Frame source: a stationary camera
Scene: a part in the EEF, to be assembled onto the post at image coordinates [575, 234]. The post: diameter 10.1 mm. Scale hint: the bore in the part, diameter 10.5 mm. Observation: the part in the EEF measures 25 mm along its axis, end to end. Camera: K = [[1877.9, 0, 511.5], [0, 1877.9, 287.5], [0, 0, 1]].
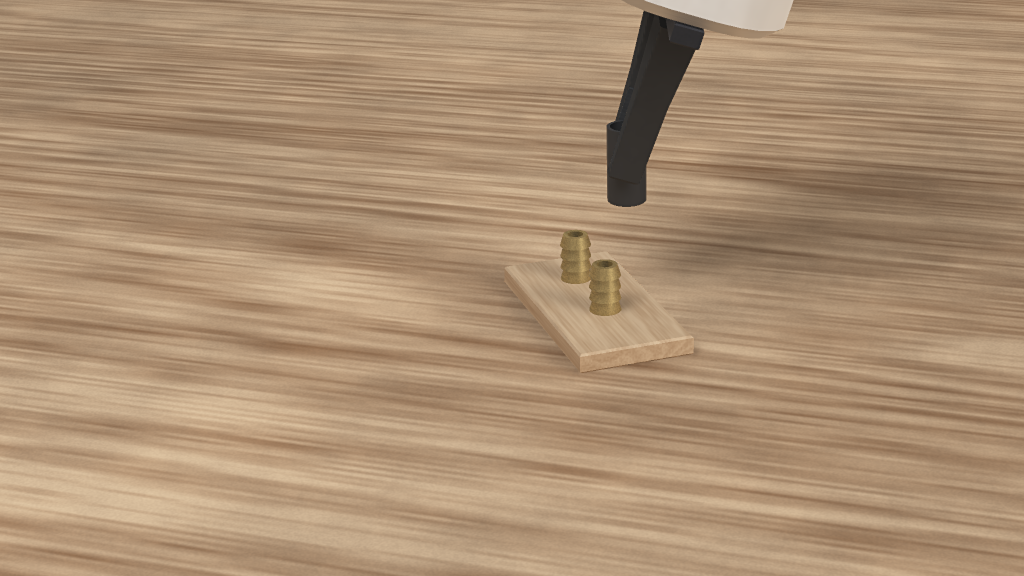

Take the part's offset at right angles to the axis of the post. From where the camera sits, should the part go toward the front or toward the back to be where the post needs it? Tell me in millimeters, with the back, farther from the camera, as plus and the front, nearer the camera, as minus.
-4.8 mm
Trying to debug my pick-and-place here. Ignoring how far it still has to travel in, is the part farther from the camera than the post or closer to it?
Farther
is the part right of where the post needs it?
yes
